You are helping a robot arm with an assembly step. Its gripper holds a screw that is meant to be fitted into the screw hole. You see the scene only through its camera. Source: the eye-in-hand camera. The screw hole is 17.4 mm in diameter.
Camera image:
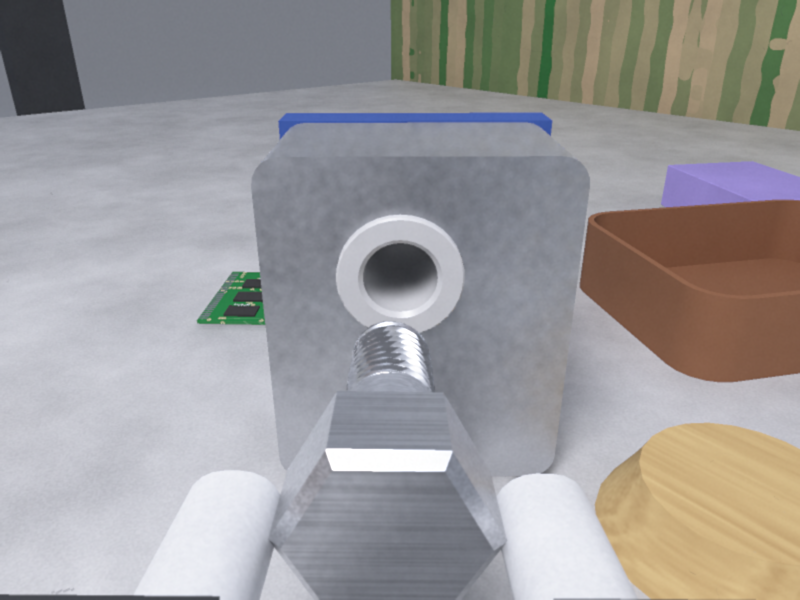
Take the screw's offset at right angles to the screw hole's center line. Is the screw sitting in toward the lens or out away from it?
out
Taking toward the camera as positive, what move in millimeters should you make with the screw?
6.6 mm
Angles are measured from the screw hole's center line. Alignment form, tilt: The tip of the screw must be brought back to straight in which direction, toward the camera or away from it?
The tip must be brought back 6° toward the camera.
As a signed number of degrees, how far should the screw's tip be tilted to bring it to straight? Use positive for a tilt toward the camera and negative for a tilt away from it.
+6°
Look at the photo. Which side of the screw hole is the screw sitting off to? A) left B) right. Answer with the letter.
A
